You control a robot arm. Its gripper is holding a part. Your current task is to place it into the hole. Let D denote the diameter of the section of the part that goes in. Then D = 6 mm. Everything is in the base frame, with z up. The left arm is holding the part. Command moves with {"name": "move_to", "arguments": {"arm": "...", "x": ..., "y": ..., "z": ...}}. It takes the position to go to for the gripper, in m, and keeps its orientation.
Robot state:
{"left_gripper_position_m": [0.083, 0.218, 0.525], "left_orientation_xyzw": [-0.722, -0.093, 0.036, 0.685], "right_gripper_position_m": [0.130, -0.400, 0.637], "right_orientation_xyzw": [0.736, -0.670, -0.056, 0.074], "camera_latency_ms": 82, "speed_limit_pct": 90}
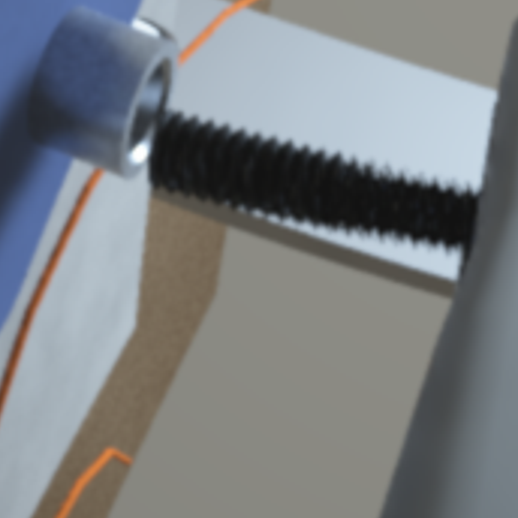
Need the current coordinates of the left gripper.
[0.083, 0.218, 0.525]

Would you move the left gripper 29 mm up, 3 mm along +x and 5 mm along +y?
{"name": "move_to", "arguments": {"arm": "left", "x": 0.086, "y": 0.223, "z": 0.554}}

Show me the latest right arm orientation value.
[0.736, -0.670, -0.056, 0.074]
